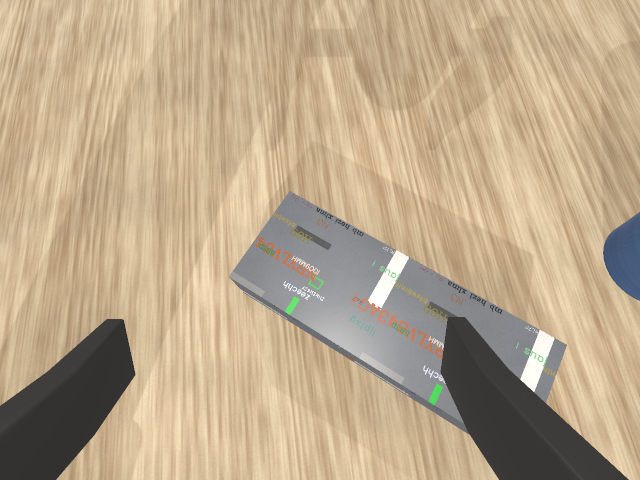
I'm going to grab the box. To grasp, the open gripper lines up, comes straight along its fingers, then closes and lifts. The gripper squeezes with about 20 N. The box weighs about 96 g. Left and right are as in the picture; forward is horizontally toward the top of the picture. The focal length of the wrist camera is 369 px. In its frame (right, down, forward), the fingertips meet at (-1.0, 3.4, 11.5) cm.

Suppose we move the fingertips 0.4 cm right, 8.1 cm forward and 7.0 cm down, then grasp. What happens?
It slips out of the fingers as they lift.

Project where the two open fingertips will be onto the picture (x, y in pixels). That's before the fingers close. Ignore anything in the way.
(221, 207) and (395, 206)

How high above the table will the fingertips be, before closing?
3.7 cm
